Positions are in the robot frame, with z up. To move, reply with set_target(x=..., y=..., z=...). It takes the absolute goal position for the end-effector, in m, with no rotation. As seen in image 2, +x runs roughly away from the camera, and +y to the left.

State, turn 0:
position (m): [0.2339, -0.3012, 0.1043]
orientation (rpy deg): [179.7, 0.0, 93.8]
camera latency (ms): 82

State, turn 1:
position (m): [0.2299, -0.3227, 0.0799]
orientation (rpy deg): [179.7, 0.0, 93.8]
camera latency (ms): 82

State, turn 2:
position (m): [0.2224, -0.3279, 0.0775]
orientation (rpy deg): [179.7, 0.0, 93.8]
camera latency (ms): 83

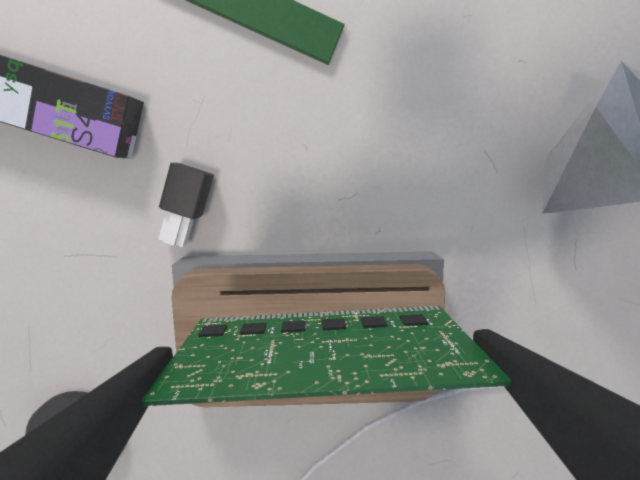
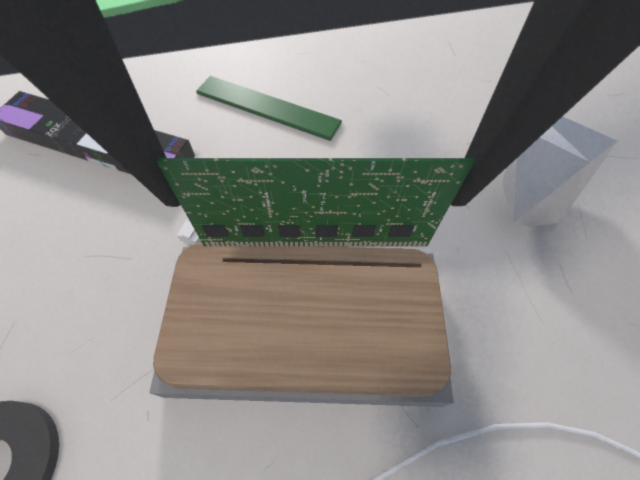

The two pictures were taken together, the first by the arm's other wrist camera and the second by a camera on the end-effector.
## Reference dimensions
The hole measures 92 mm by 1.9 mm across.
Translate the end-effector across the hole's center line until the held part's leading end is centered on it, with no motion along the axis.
set_target(x=0.2245, y=-0.3306, z=0.0775)
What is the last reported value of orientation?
[179.7, 0.0, 93.8]
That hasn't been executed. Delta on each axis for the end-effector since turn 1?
[-0.0075, -0.0052, -0.0024]
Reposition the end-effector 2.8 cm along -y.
set_target(x=0.2224, y=-0.3559, z=0.0775)
